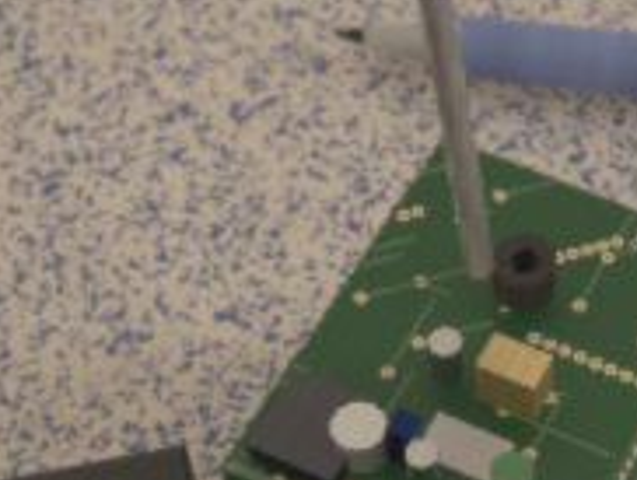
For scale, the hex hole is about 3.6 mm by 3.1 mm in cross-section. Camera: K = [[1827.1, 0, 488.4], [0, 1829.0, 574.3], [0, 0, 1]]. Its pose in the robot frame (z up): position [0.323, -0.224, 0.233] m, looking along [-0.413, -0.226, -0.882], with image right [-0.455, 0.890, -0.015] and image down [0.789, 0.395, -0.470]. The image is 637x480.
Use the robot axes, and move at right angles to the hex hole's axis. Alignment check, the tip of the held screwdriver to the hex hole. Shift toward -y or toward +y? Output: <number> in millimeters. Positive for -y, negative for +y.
-0.6
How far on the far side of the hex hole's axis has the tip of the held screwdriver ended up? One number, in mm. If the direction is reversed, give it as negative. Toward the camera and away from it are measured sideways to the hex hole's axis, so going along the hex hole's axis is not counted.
-7.5
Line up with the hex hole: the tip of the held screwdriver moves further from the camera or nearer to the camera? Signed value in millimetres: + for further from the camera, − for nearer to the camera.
7.5
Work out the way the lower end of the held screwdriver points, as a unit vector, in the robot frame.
[-0.04, 0.07, -1.00]
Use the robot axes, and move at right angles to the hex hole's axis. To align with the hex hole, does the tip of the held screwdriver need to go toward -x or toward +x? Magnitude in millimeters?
-x, 8.8 mm
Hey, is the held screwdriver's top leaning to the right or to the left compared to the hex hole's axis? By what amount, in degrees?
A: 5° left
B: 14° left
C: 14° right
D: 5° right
A
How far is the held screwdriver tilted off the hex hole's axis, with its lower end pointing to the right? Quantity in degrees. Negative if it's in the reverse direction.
5
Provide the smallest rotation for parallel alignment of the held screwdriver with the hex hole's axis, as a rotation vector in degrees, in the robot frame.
[-4, -2, 0]
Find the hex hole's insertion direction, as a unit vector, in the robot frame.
[0.00, 0.00, -1.00]
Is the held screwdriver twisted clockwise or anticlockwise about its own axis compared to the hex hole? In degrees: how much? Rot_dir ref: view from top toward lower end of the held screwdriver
Hard to tell from this view: probably between 27° clockwise and 10° anticlockwise. I'd look again from closer, or from another side.
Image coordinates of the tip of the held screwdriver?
[480, 269]
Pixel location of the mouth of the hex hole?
[524, 259]
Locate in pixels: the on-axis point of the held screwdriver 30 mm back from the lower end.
[445, 62]
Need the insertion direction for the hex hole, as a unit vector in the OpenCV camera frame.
[0.02, 0.47, 0.88]
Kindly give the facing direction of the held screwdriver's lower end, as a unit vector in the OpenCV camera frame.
[0.10, 0.47, 0.88]
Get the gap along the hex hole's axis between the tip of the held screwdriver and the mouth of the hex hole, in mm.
8.2 mm
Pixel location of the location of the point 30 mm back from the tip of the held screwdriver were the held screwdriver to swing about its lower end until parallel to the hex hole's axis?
[474, 61]
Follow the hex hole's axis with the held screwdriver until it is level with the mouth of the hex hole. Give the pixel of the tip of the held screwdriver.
[482, 316]
